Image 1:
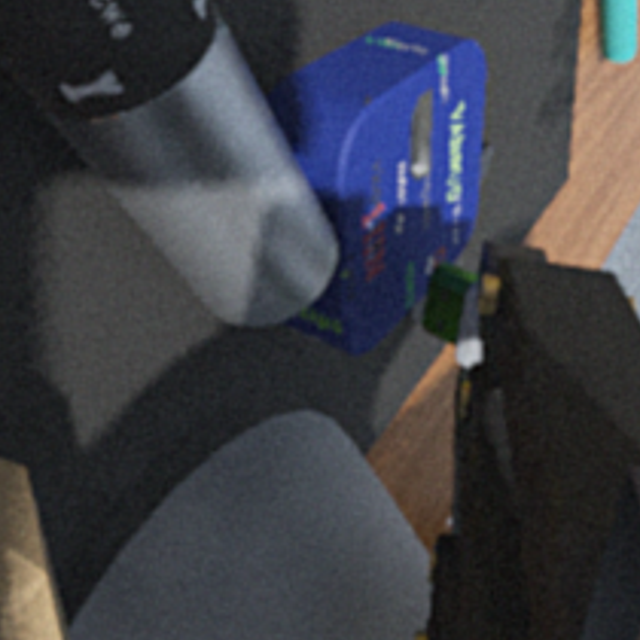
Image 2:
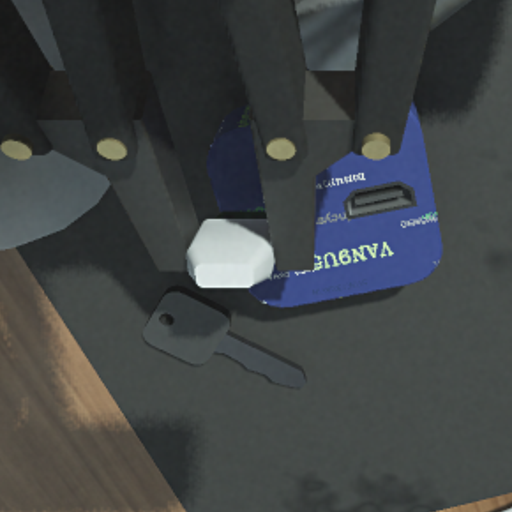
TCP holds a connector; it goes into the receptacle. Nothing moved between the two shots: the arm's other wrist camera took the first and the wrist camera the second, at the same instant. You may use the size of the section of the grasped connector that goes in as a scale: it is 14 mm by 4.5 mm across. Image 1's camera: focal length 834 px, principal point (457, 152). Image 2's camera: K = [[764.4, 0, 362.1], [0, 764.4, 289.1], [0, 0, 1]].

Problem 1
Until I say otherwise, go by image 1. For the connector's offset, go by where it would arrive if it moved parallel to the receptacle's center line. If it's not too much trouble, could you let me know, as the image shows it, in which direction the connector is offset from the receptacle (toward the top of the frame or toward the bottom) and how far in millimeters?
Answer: Toward the bottom of the frame, 25.9 mm

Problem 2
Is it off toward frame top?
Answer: No

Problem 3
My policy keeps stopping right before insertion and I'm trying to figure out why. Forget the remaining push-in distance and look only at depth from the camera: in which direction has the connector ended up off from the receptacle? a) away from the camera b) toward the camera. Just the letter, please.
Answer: a

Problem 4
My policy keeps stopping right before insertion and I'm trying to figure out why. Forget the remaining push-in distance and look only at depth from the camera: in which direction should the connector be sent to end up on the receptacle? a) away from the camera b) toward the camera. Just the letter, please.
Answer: b

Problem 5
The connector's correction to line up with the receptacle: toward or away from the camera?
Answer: Toward

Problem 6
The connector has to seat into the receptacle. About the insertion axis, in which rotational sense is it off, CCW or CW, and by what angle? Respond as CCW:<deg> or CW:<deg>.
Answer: CW:12

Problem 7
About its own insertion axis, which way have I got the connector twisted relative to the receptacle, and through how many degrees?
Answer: Clockwise, through 12 degrees.

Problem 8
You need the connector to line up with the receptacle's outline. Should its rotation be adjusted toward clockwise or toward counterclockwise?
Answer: It should be adjusted toward counterclockwise.

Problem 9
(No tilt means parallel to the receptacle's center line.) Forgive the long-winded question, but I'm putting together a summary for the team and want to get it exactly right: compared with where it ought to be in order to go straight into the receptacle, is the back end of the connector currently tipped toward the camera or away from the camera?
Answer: Toward

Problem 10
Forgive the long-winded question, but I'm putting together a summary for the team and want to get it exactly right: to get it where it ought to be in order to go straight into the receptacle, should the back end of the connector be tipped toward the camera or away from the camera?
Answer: Away
